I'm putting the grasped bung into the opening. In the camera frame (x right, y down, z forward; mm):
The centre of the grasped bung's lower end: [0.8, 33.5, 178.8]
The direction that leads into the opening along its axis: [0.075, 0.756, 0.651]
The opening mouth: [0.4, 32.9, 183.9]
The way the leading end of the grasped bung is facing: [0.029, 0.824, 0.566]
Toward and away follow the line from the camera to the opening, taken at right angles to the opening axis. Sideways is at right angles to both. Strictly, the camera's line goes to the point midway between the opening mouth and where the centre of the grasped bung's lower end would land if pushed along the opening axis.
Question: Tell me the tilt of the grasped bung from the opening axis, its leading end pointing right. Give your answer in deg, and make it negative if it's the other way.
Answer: -3

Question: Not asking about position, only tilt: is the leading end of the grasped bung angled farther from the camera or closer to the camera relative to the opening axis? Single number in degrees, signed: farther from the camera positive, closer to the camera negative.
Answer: -6

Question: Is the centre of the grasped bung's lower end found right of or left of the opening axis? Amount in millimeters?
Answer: 0 mm

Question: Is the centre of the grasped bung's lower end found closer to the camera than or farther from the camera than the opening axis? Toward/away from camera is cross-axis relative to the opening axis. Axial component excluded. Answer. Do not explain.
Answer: closer
